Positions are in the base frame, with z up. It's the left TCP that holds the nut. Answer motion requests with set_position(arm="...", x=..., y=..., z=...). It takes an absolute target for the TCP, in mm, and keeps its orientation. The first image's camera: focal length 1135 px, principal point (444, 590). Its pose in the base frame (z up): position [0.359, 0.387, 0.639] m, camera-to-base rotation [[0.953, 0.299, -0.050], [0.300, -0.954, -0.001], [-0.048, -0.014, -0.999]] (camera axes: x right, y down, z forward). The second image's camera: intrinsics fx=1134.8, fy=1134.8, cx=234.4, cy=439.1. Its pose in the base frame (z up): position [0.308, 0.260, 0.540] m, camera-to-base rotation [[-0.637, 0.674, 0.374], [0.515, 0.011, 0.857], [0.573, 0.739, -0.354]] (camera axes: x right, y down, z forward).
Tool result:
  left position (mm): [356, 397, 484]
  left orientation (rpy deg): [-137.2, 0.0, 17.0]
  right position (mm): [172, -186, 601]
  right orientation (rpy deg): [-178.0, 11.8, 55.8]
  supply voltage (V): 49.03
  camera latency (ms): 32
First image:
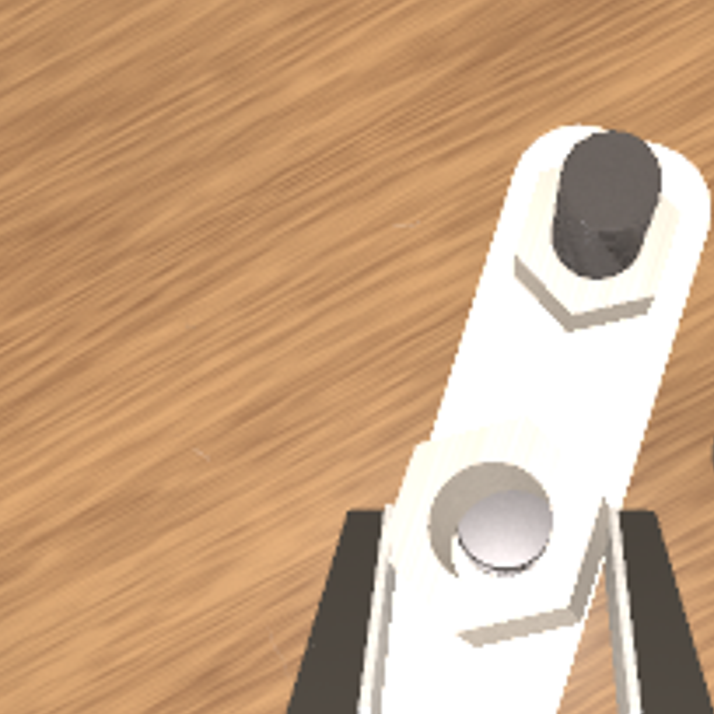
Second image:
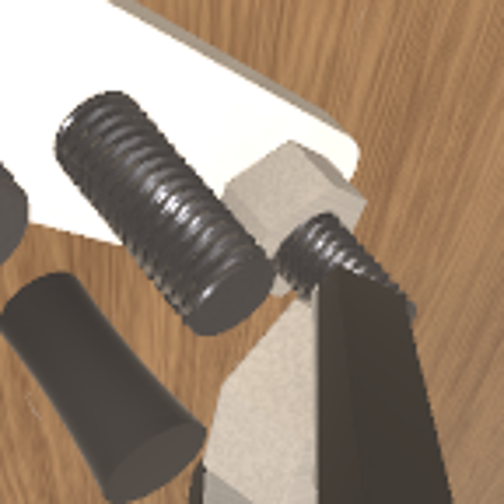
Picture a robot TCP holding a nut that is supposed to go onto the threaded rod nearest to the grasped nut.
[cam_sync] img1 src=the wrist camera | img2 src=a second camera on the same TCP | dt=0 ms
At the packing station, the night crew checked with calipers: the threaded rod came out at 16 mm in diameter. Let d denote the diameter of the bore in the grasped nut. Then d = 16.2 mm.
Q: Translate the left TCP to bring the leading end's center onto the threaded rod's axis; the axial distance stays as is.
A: set_position(arm="left", x=354, y=402, z=484)
